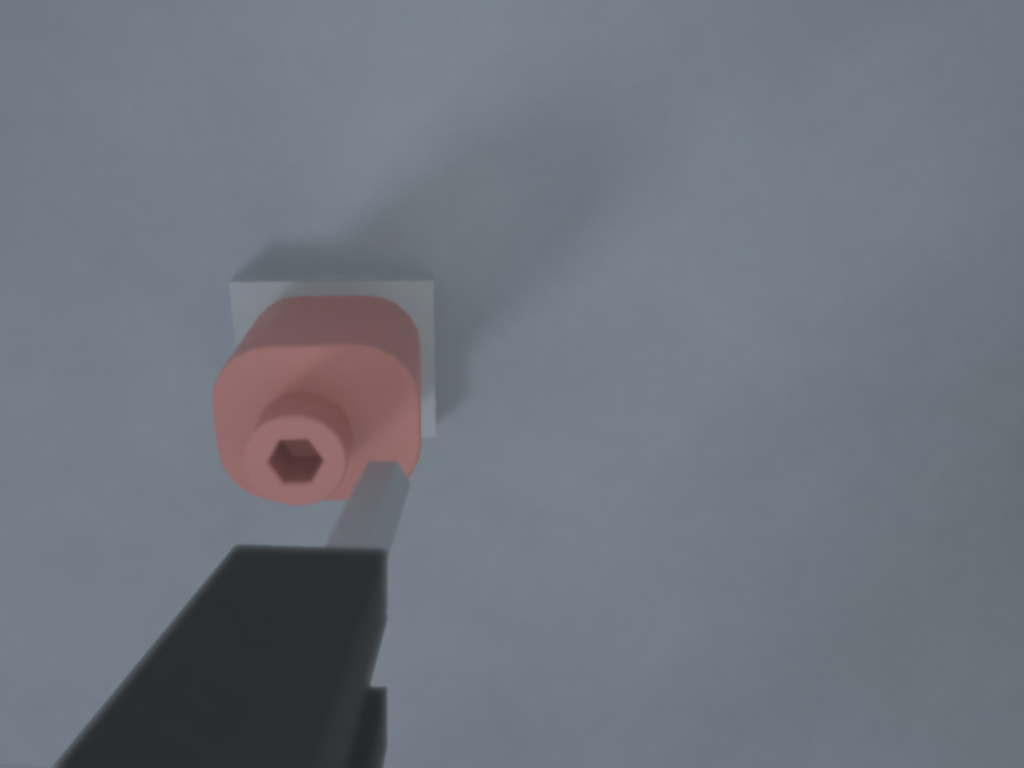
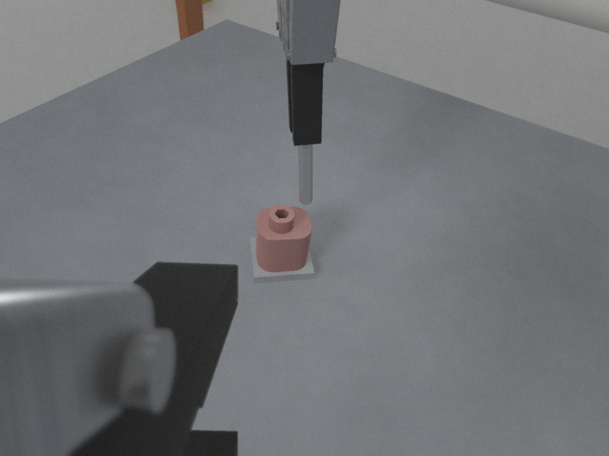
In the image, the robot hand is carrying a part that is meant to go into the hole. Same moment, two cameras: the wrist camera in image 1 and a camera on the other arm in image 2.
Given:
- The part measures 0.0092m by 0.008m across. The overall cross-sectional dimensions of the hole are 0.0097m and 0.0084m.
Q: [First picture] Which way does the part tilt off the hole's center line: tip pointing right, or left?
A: Right
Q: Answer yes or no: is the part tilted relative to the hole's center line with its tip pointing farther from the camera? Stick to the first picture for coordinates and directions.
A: Yes
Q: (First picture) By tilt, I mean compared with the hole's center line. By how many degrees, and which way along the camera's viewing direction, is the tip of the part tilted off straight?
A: 5° away from the camera
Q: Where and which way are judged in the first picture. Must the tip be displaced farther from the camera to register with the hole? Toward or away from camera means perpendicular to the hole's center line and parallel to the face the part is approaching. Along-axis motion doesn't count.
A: Yes
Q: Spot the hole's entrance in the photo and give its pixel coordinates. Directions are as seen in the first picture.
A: (295, 462)
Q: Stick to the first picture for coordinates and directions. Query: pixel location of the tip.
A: (383, 482)
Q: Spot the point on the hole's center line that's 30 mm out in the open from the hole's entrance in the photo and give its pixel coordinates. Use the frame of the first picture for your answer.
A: (264, 555)
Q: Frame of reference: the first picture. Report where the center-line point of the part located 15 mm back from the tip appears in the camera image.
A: (369, 518)
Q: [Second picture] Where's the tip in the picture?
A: (306, 201)
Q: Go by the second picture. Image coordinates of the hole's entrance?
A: (281, 213)
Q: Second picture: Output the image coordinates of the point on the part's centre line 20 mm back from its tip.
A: (305, 176)
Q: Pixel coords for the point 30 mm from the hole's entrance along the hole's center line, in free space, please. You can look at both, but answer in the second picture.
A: (284, 179)
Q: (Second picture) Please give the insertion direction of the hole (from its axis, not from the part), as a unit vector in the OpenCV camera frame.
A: [-0.10, 0.68, 0.72]
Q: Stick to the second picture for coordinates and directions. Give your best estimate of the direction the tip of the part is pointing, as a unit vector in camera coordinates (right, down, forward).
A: [0.02, 0.75, 0.66]
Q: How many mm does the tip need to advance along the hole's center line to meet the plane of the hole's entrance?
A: 10 mm
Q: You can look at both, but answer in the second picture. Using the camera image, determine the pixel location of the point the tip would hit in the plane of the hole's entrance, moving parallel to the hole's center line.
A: (304, 211)
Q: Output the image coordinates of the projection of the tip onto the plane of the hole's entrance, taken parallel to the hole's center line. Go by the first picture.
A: (386, 456)
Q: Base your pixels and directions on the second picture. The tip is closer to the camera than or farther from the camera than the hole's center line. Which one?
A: Farther
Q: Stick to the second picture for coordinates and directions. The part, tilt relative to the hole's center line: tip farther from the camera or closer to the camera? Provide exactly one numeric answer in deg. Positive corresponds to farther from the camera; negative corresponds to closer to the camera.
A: -5
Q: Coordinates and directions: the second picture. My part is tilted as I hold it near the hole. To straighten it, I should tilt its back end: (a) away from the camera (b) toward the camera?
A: b
